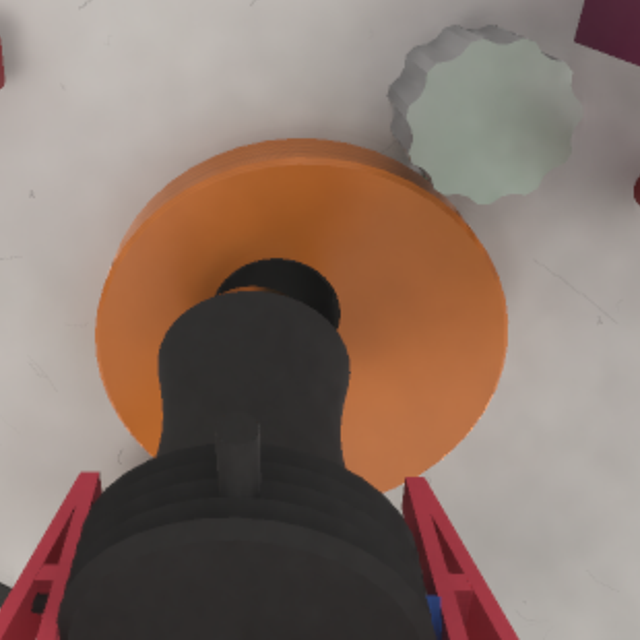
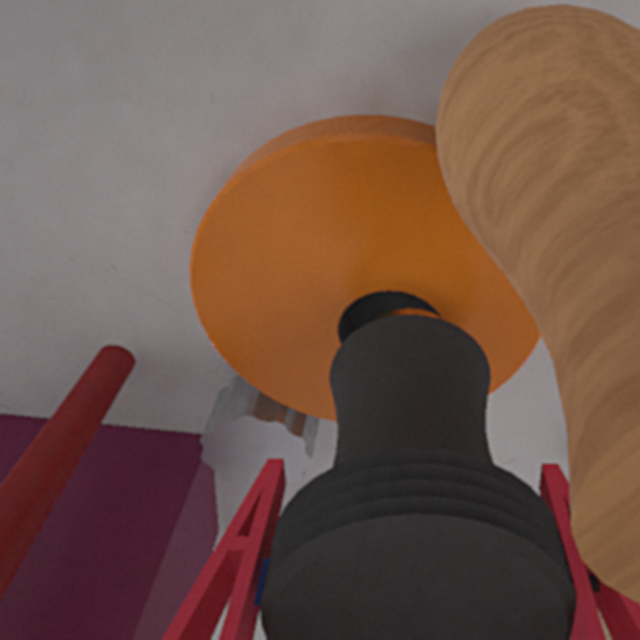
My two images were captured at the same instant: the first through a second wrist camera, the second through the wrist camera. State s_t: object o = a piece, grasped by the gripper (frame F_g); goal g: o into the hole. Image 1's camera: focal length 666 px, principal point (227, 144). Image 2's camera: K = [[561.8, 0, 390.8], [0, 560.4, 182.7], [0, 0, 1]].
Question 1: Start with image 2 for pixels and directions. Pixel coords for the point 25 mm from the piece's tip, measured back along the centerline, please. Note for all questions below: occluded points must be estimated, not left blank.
(411, 421)

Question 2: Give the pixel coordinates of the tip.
(408, 348)

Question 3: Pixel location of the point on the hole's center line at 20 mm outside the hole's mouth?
(387, 389)

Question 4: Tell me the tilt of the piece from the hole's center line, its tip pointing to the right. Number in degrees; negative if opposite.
-2

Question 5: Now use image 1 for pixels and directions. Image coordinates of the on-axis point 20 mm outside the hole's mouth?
(280, 371)

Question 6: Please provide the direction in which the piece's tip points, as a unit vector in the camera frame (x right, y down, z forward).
[0.06, -0.38, 0.92]

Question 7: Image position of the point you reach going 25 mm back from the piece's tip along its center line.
(251, 419)

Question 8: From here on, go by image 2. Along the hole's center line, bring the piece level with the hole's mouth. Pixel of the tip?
(409, 332)

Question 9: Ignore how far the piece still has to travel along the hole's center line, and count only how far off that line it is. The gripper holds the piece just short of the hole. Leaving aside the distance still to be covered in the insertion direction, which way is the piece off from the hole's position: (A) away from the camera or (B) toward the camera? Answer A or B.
B

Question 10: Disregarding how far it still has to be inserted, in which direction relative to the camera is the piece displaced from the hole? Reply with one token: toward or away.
toward

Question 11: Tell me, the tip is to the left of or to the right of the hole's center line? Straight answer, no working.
Right

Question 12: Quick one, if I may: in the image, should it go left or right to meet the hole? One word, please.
left

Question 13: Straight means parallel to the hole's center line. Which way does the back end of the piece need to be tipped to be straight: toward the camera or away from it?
The back end needs to be tipped away from the camera.

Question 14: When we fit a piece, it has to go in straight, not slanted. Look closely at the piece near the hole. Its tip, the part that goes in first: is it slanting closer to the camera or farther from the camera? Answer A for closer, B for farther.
B

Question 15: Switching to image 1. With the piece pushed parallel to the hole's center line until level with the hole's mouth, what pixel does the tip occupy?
(253, 318)

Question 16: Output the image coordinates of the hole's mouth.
(275, 315)

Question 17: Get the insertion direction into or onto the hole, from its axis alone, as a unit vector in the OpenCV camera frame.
[0.02, -0.32, 0.95]

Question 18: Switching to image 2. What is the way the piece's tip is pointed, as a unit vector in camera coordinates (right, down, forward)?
[0.01, -0.40, 0.92]

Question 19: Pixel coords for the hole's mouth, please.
(391, 333)

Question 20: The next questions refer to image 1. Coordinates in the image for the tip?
(254, 334)
